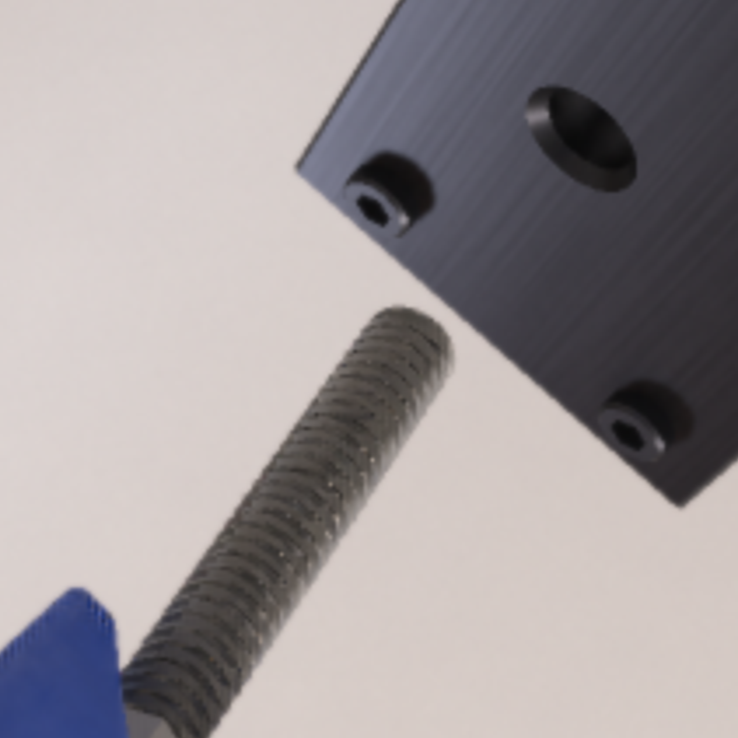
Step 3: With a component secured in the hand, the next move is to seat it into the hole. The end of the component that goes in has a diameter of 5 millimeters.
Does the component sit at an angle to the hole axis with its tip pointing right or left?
left

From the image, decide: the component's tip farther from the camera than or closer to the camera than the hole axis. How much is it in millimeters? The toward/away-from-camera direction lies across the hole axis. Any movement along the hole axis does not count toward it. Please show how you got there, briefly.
Tip at (411, 345), hole at (581, 139)
Gap along the axis ≈ 17.2 mm
Pushed straight in, it lands at (610, 122)
Its miss has a component of 32.9 px closer to the camera
Scale that way ≈ 10.78 px/mm
Offset = 32.9 / 10.78 = 3.1 mm
Final answer: 3.1 mm closer

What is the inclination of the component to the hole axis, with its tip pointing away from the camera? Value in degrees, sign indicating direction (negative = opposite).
21

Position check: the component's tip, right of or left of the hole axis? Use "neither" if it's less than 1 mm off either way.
neither
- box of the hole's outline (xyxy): [539, 98, 624, 179]
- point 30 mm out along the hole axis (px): (229, 533)
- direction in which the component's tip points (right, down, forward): [0.43, -0.65, 0.63]
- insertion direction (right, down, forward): [0.62, -0.71, 0.33]
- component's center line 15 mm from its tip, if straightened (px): (226, 553)
